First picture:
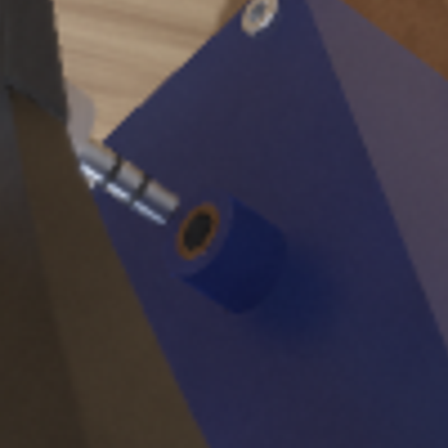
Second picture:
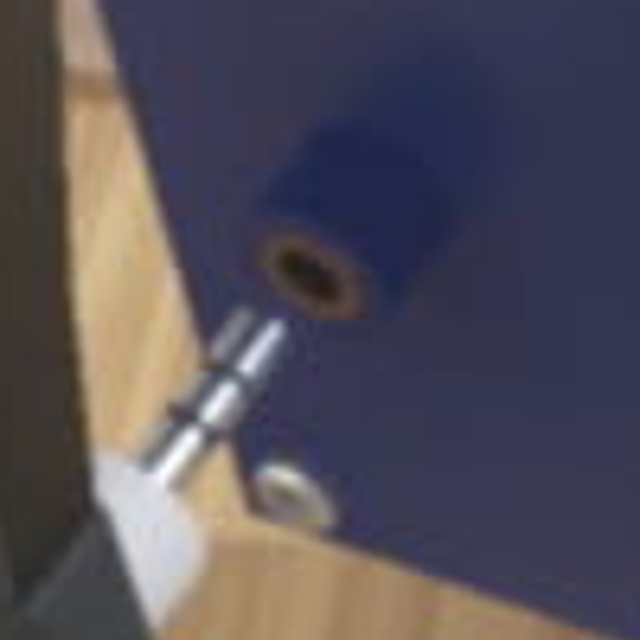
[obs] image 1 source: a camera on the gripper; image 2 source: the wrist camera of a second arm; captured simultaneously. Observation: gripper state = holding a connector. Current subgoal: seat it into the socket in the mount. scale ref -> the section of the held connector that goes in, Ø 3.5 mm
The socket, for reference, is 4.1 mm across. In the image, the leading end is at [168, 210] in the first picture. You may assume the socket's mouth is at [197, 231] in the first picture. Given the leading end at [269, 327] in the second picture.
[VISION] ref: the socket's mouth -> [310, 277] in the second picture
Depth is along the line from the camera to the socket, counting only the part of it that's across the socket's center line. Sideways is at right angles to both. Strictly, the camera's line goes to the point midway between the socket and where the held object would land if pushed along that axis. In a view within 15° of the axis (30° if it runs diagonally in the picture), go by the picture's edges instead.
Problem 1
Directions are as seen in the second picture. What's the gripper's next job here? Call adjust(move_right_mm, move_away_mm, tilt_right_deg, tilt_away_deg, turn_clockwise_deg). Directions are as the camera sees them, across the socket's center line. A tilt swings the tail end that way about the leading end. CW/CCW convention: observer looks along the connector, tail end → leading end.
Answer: adjust(0.1, 0.0, 0, 0, 0)
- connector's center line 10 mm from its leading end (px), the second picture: [168, 458]
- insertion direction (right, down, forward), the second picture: [0.43, -0.67, 0.60]
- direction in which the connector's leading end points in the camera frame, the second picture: [0.43, -0.67, 0.60]
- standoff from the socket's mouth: 4.1 mm
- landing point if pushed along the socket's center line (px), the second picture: [309, 275]
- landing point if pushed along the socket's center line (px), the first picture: [198, 231]
